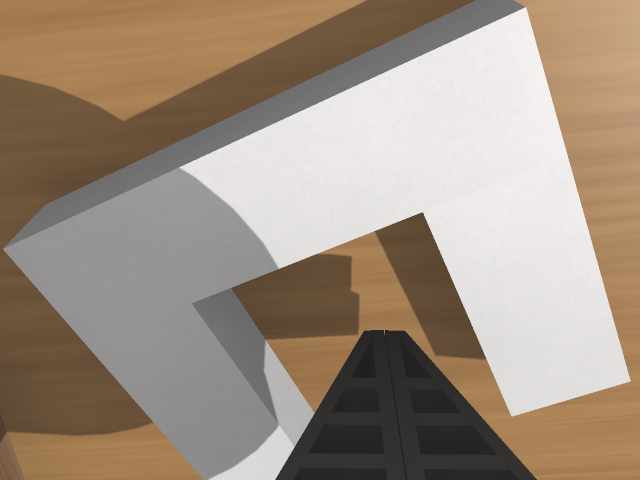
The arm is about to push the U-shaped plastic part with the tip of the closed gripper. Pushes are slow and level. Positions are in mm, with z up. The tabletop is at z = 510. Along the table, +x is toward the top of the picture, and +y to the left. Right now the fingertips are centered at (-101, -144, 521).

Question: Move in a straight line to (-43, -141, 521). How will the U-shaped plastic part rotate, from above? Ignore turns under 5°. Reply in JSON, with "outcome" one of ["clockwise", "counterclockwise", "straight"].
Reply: {"outcome": "counterclockwise"}
